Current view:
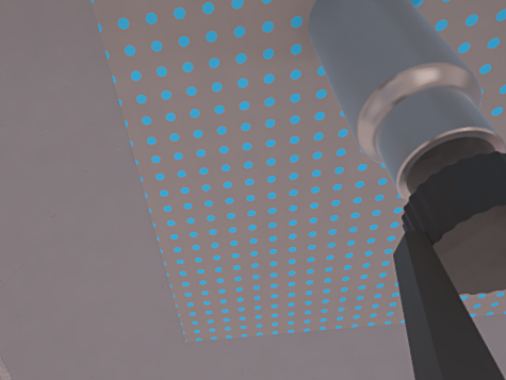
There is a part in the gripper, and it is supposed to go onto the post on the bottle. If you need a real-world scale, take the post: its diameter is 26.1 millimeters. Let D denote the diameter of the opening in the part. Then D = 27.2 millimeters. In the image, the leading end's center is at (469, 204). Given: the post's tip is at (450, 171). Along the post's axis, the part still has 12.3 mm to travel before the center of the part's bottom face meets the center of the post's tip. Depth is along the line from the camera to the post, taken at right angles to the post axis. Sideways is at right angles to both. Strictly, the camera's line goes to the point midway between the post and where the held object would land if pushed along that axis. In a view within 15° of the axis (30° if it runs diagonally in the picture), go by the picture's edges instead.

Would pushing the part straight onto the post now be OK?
Yes. It's lined up and straight, so guide it straight on.
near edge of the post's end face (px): (431, 141)
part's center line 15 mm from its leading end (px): (498, 249)
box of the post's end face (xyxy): [399, 130, 505, 207]
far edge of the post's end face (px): (467, 198)
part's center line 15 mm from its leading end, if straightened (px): (498, 249)
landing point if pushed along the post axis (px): (449, 172)
